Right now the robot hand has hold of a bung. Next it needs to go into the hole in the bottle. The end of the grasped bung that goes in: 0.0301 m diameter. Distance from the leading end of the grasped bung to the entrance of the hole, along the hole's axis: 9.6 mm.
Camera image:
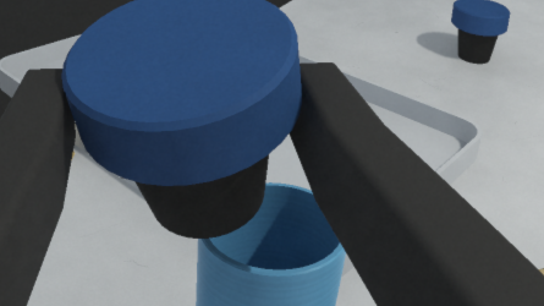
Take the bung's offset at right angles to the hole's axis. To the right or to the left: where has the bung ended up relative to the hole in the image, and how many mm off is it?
To the left, 15 mm
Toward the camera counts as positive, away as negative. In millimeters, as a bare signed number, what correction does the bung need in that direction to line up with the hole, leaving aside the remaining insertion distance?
-3
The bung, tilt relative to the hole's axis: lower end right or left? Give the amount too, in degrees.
Right, 8 deg
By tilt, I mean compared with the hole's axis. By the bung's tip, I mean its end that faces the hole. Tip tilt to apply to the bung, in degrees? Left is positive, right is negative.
+8°
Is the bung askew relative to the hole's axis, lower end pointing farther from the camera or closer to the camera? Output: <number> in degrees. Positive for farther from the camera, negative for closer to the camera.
13
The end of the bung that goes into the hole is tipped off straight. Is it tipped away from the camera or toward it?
away
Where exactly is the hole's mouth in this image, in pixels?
(274, 224)
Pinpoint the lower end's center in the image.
(207, 194)
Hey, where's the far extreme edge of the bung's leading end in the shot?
(210, 154)
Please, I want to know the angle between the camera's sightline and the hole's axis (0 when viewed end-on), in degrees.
52 deg
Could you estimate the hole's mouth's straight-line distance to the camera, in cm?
14.9 cm
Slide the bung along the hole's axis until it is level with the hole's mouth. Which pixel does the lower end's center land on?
(206, 229)
